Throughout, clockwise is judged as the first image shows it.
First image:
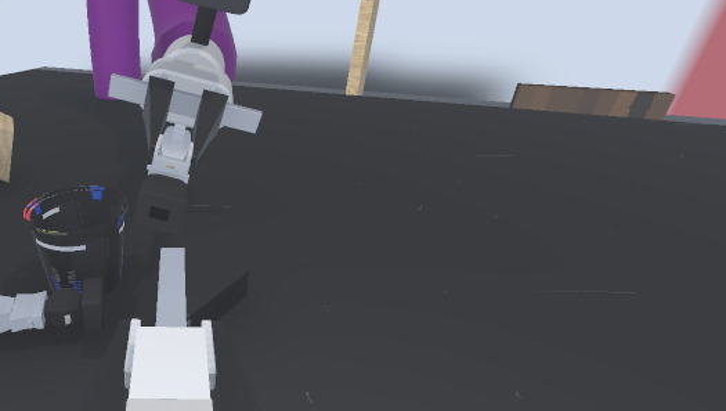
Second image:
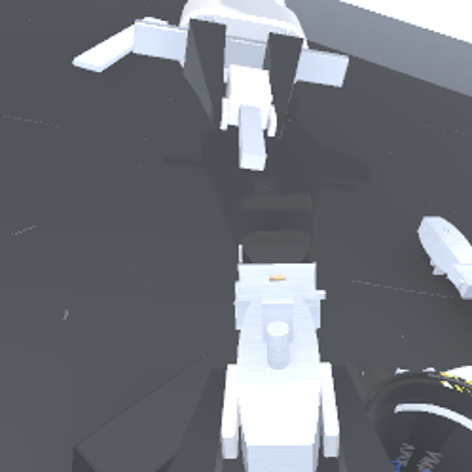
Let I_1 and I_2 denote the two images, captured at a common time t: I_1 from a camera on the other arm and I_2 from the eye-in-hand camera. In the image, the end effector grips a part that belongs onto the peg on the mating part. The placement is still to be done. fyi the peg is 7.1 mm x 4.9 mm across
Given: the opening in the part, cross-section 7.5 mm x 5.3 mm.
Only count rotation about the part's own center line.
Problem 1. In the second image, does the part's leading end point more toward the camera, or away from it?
Away
